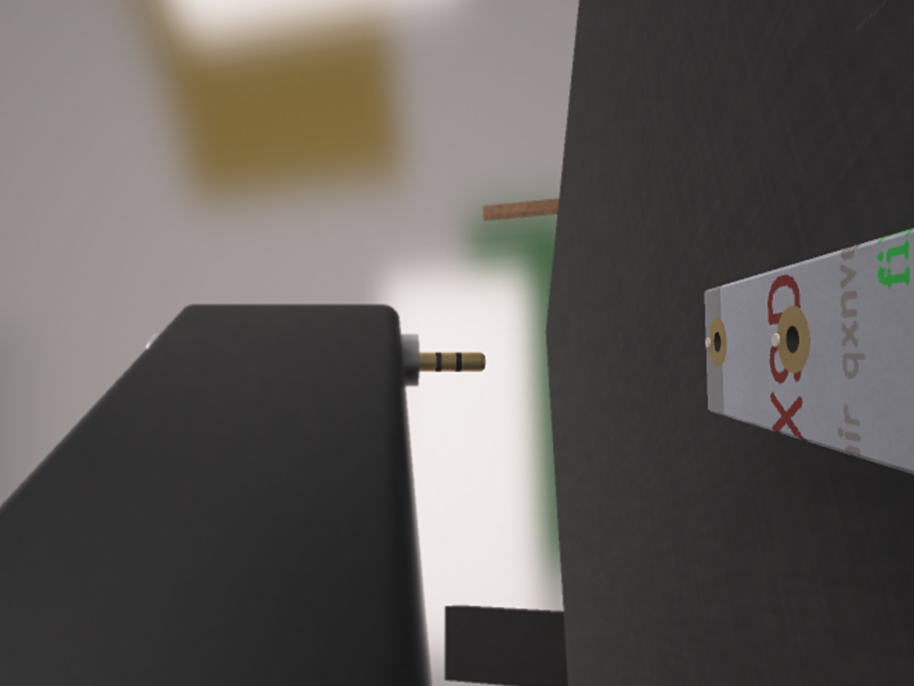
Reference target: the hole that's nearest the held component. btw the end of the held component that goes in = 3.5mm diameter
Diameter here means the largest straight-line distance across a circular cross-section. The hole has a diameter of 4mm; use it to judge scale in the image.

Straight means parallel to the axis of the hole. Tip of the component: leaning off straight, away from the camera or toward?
Away
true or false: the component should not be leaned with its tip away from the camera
true
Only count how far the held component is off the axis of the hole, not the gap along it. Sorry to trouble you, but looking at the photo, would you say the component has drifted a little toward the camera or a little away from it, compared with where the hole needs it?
away
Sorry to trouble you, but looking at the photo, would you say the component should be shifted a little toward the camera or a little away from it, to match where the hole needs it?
toward
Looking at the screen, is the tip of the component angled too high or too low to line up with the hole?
Too low
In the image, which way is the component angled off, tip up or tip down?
Tip down
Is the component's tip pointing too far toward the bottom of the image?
Yes
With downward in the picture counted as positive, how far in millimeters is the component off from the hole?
+2 mm
